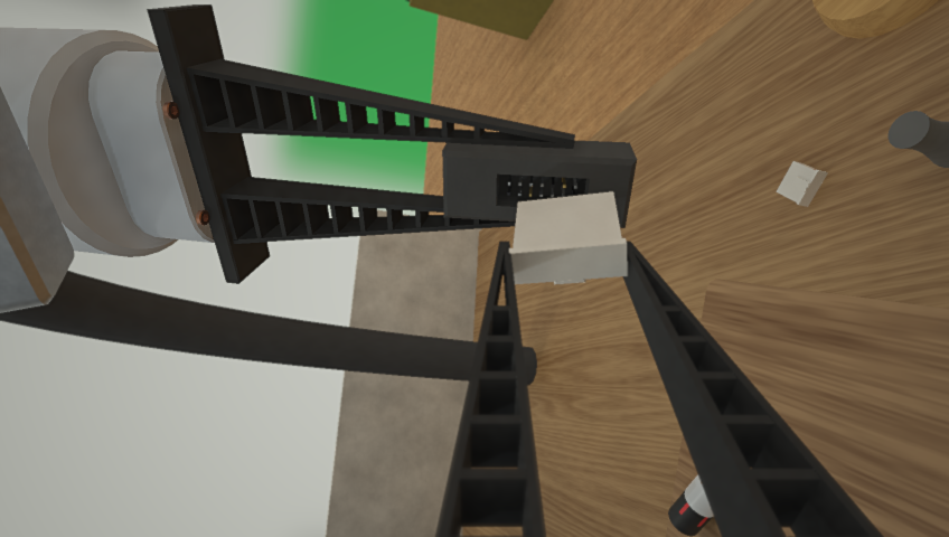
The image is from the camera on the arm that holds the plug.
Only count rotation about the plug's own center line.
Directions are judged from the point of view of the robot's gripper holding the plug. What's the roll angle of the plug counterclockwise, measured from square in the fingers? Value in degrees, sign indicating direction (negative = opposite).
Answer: 11
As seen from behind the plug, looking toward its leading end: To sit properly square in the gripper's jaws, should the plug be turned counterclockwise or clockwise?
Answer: clockwise
